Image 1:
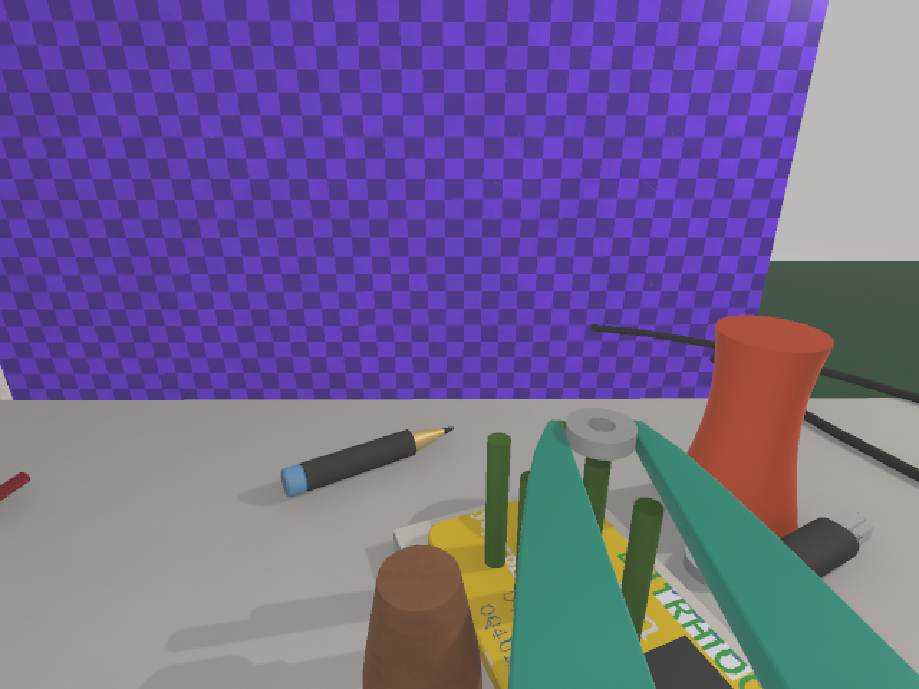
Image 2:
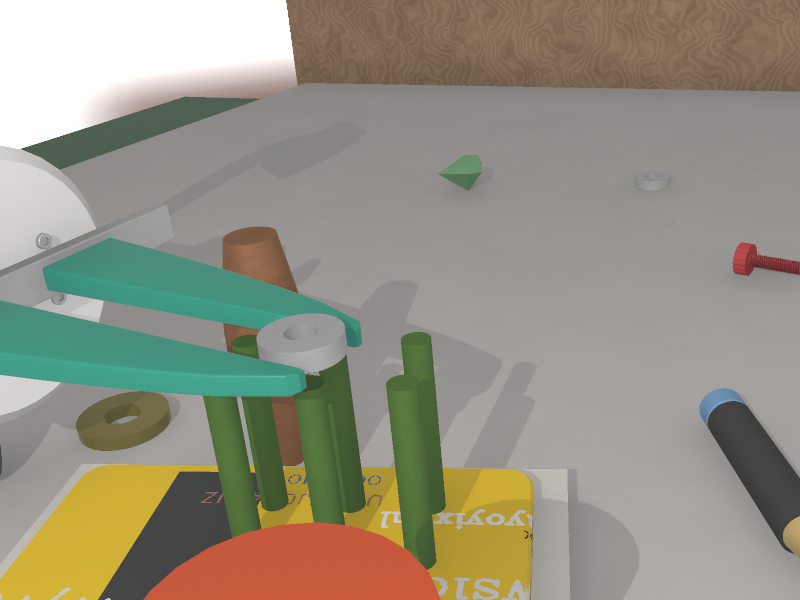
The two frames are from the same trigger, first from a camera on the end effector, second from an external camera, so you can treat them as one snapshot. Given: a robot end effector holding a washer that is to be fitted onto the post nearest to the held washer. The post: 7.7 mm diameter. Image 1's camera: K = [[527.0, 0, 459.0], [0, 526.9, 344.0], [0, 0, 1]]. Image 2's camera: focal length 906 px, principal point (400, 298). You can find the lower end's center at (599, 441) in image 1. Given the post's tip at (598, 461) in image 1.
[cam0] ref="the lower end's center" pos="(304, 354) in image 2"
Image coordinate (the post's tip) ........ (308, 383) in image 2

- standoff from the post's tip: 7.3 mm
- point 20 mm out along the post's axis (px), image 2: (296, 305)
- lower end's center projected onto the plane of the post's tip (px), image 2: (308, 381)
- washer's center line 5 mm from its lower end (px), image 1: (601, 426)
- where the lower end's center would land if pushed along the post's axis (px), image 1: (596, 461)
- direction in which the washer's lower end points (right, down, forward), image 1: [0.00, 0.92, 0.38]
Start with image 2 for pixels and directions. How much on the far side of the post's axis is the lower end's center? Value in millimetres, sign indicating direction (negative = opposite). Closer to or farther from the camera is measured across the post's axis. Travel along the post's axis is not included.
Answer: 0.6
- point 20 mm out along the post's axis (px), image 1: (605, 403)
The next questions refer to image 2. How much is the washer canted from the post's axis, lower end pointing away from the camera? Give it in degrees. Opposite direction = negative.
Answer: 0.0
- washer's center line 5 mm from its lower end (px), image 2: (301, 335)
